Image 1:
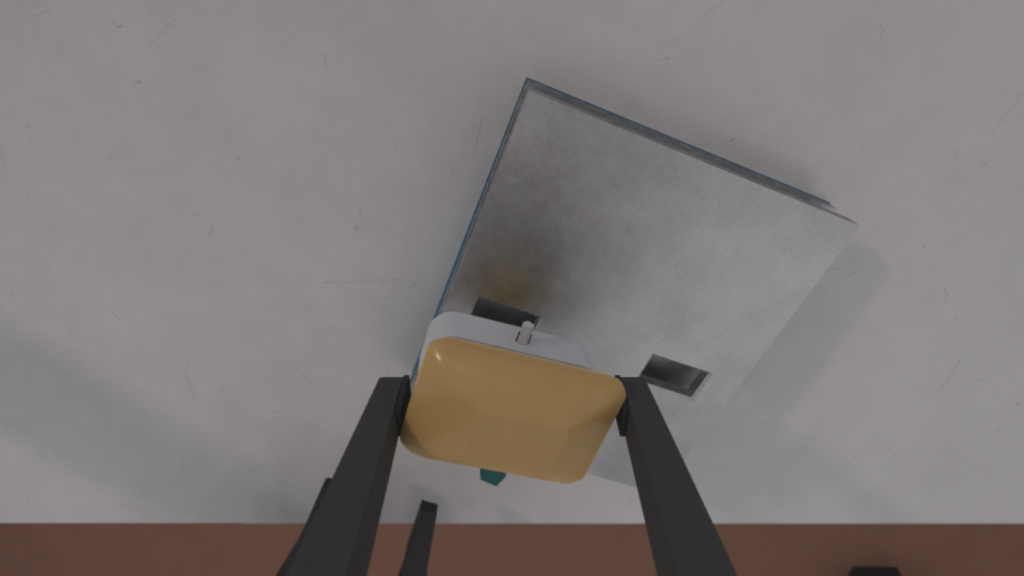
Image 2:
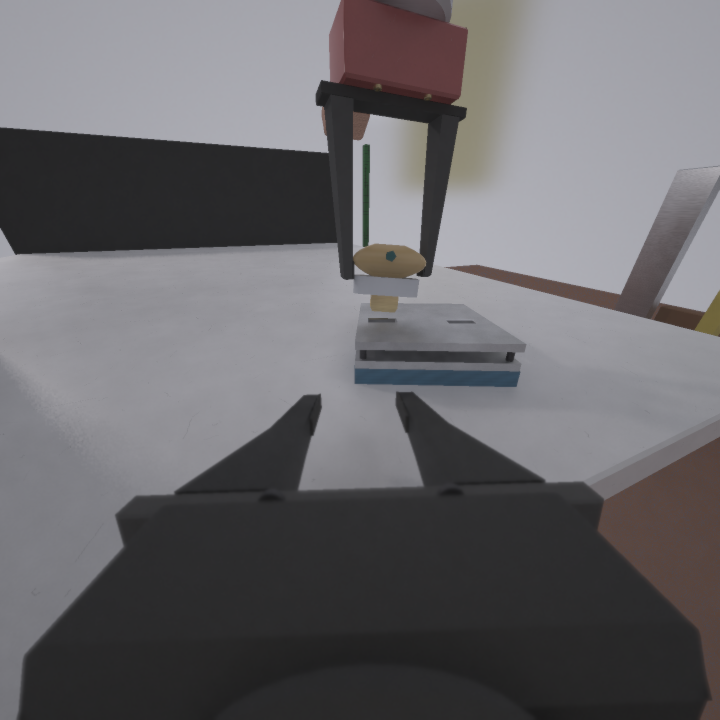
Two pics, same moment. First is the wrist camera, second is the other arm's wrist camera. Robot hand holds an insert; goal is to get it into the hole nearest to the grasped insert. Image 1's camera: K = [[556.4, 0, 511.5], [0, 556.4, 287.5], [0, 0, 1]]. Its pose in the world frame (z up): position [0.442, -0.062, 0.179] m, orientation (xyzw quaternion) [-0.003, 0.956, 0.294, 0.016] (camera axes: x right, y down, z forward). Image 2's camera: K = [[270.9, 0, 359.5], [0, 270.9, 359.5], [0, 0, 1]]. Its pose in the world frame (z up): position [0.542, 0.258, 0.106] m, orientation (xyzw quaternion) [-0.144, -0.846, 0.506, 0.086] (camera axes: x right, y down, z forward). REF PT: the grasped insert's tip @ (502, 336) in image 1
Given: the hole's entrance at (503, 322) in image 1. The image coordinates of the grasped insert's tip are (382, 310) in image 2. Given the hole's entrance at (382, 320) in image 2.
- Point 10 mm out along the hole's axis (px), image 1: (502, 339)
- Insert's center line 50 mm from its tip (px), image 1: (515, 441)
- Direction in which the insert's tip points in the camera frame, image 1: [-0.08, -0.46, 0.88]
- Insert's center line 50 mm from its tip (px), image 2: (389, 246)
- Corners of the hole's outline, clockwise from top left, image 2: (369, 318), (395, 318), (396, 322), (369, 322)
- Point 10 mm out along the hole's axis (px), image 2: (382, 308)
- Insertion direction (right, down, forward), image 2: [0.00, 0.92, 0.39]
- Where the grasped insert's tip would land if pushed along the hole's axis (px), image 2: (382, 320)
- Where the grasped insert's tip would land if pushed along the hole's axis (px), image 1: (503, 323)
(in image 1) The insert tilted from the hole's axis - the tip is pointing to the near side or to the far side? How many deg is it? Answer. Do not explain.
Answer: Far side, 2 deg
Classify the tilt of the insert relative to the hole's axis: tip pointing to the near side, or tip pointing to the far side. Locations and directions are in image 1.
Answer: Far side
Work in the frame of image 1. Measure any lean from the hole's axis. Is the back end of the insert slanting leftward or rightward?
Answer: It slants rightward.
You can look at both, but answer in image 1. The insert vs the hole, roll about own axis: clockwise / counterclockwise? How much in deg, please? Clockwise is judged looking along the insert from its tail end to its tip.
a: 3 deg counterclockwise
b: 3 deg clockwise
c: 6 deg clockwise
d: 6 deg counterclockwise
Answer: a
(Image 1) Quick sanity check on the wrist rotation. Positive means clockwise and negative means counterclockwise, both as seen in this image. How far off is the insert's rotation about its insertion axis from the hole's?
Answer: -3°
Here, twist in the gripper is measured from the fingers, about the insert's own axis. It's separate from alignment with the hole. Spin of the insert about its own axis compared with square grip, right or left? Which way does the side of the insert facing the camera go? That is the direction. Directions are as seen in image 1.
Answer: Right
